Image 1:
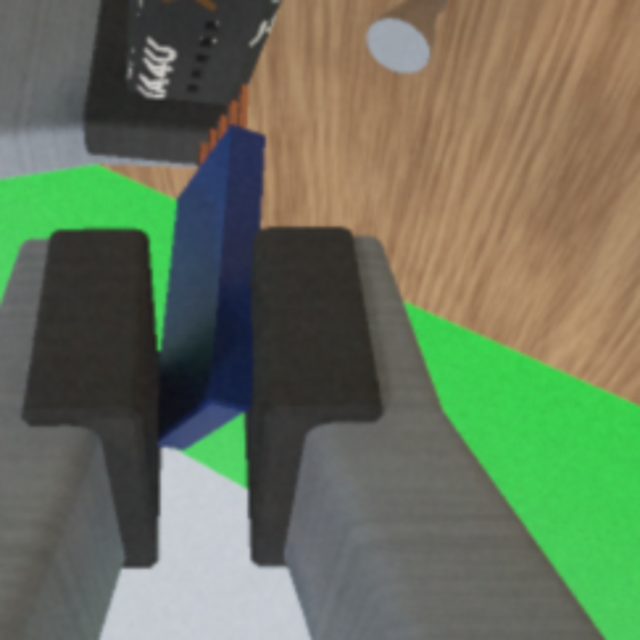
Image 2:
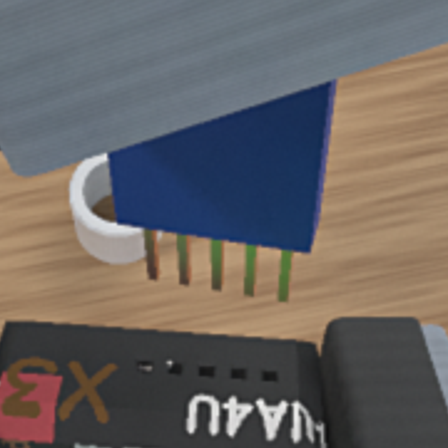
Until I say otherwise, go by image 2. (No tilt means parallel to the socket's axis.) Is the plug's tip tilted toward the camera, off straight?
No.

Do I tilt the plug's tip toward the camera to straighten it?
Yes.

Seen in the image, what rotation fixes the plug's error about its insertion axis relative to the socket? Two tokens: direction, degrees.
anticlockwise 11.7

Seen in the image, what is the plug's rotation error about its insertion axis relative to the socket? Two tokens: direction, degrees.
clockwise 11.7

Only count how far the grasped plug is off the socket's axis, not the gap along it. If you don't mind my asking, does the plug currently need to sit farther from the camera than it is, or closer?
closer

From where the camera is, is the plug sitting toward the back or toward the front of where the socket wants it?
back

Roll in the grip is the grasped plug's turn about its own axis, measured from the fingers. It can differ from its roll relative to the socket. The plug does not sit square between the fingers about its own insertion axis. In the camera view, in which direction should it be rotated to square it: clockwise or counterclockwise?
Counterclockwise

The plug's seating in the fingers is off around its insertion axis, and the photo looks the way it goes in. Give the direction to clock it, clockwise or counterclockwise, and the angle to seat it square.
counterclockwise, 23.1°

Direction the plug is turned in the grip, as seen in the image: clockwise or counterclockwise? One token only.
clockwise

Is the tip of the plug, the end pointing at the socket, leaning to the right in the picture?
Yes
